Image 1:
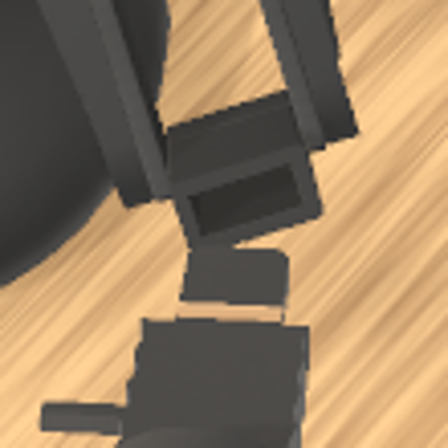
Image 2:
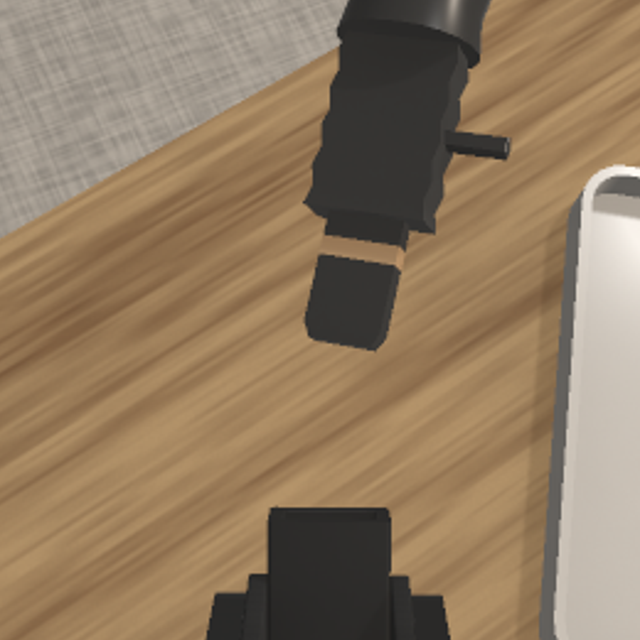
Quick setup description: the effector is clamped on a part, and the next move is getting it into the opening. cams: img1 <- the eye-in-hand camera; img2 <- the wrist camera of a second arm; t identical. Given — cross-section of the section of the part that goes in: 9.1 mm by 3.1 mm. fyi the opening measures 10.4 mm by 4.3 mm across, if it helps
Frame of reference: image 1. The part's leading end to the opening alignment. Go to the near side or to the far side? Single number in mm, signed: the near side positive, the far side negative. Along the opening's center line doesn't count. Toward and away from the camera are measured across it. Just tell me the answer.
-0.5

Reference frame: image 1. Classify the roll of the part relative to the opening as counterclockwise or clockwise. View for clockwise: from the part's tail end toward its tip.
clockwise

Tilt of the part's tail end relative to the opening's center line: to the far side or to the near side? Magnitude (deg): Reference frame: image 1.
14.4 degrees to the far side

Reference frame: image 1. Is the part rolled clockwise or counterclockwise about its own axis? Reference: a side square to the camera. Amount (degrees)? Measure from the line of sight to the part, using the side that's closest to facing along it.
8.2 degrees counterclockwise
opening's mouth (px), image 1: [246, 201]
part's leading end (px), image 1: [240, 259]
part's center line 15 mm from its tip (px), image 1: [224, 354]
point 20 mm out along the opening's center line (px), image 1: [256, 263]
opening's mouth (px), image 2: [329, 514]
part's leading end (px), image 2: [342, 344]
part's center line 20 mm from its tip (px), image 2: [379, 175]
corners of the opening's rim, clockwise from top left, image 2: [284, 510], [374, 511], [375, 519], [283, 518]
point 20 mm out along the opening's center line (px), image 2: [331, 340]
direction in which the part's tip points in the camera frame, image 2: [-0.21, 0.97, -0.14]
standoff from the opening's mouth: 19.7 mm
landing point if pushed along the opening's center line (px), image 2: [340, 516]
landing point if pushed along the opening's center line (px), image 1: [232, 198]
